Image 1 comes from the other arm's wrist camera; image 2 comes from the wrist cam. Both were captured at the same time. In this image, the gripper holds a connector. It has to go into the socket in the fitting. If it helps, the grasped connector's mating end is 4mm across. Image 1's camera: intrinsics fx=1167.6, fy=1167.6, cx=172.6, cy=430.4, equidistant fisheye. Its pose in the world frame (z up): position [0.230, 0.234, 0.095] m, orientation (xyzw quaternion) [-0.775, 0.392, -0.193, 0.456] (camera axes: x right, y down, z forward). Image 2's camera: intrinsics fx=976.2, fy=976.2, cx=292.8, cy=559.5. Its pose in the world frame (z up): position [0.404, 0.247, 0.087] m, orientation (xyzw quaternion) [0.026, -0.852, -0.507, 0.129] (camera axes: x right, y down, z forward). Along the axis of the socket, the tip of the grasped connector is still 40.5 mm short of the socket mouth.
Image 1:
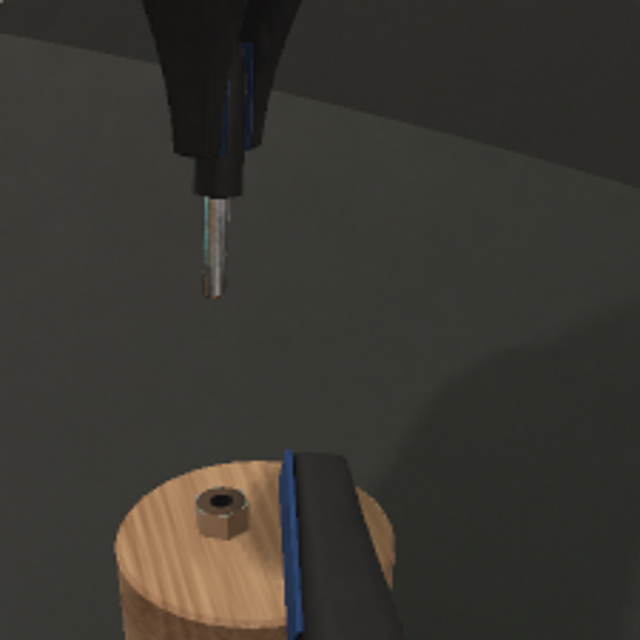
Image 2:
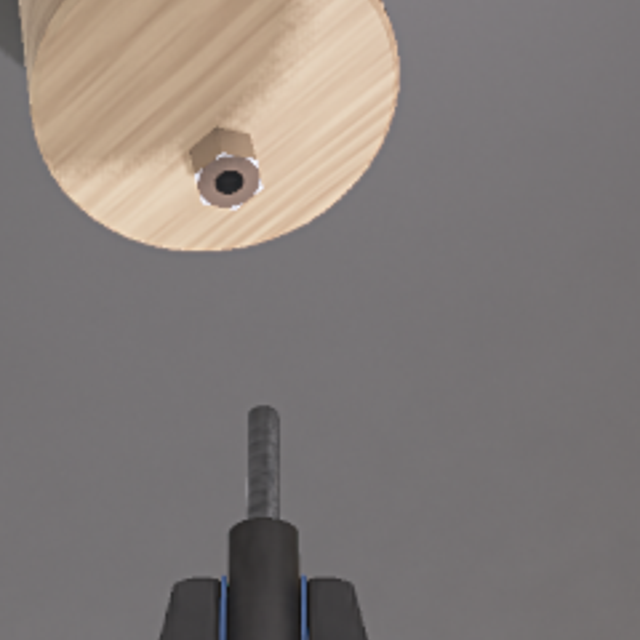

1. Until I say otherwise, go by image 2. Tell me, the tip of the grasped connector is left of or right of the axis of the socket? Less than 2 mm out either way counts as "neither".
left
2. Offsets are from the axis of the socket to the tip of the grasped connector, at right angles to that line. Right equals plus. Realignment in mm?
2.4 mm
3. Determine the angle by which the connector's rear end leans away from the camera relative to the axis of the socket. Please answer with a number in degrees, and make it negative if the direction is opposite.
-1.3
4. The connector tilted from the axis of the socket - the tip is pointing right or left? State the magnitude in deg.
10.2 degrees right
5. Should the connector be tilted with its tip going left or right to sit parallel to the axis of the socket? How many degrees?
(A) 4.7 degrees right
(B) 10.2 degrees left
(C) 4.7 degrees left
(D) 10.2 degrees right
B
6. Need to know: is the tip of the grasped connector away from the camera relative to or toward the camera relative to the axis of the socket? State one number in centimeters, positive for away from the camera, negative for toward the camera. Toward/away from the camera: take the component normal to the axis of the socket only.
0.07
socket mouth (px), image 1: [221, 501]
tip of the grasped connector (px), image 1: [213, 296]
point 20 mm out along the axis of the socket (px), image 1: [217, 407]
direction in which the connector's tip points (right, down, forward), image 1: [-0.03, 0.93, 0.37]
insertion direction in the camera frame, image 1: [0.06, 0.86, 0.51]
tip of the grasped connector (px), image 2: [263, 411]
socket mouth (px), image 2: [229, 182]
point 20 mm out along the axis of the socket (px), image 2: [253, 284]
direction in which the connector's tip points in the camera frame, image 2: [-0.01, -0.89, 0.46]
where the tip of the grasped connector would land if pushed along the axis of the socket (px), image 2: [213, 189]
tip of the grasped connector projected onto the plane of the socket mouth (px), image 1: [222, 493]
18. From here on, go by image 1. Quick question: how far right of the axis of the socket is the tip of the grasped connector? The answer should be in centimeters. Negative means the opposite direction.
0.02
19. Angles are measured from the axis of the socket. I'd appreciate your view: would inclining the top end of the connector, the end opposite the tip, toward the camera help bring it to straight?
Yes
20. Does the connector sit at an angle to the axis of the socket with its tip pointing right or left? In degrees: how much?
4.8 degrees left
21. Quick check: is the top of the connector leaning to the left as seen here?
No.
